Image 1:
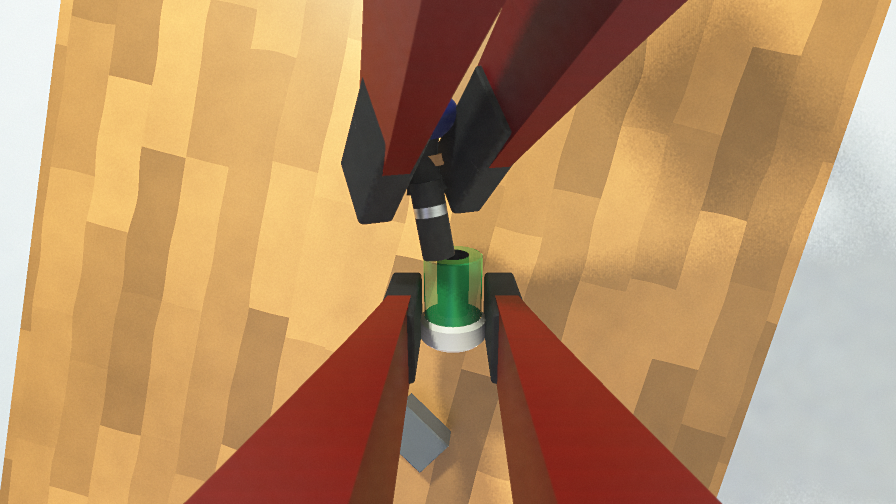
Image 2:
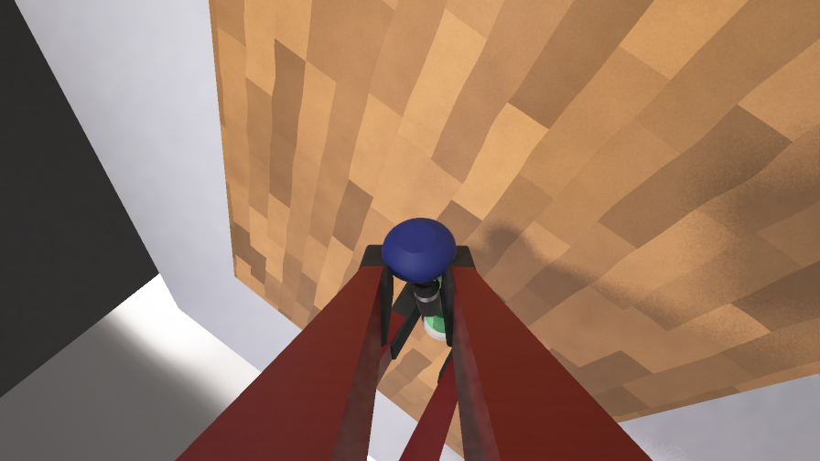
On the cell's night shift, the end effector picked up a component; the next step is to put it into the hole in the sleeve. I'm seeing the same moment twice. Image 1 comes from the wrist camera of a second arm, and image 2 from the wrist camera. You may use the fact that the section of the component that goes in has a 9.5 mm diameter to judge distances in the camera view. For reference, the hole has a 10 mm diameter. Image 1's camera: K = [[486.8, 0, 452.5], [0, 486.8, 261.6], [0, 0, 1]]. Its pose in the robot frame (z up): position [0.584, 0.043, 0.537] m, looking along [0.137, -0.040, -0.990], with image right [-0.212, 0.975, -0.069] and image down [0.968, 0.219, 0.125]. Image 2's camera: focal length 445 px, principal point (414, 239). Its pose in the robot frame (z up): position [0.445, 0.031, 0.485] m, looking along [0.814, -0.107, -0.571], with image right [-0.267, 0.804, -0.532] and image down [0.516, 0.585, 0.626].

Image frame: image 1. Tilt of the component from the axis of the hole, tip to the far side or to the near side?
near side
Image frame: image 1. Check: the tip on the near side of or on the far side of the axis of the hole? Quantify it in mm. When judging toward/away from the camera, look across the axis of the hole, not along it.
near side, 8 mm
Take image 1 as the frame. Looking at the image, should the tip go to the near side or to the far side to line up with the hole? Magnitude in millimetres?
far side, 8 mm
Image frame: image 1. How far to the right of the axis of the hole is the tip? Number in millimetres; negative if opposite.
-4
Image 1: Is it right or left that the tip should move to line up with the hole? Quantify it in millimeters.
right, 4 mm
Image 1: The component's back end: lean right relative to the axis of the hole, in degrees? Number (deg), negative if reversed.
-9.6
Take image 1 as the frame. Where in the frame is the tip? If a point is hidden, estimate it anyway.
(439, 256)
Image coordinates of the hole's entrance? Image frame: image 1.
(452, 254)
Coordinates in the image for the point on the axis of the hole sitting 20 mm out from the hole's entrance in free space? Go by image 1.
(452, 190)
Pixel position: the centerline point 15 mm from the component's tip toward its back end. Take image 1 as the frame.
(429, 206)
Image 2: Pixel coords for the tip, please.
(429, 306)
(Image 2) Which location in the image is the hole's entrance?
(447, 297)
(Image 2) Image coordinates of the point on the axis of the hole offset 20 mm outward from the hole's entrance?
(449, 278)
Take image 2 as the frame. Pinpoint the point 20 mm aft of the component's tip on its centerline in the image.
(424, 280)
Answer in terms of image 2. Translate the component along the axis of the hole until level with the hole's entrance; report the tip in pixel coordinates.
(429, 308)
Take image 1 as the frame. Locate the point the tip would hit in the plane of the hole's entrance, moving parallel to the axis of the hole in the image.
(439, 263)
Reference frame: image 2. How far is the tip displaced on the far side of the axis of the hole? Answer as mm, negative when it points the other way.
-5
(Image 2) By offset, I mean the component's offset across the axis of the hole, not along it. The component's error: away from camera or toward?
Toward the camera.
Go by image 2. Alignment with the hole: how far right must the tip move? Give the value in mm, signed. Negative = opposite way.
7
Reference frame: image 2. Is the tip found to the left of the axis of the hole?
yes
